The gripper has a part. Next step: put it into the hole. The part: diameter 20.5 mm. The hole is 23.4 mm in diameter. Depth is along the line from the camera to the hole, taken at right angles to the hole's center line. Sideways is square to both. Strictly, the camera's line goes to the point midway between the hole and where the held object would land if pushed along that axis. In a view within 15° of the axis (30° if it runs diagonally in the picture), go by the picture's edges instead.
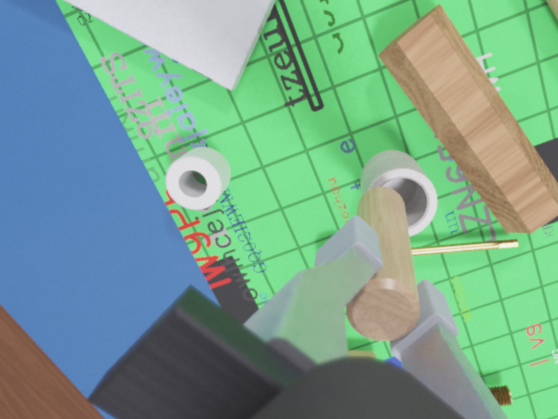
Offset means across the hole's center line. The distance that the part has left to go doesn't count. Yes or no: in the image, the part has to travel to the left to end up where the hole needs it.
No

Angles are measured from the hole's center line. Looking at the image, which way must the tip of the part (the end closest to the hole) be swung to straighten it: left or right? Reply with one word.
left
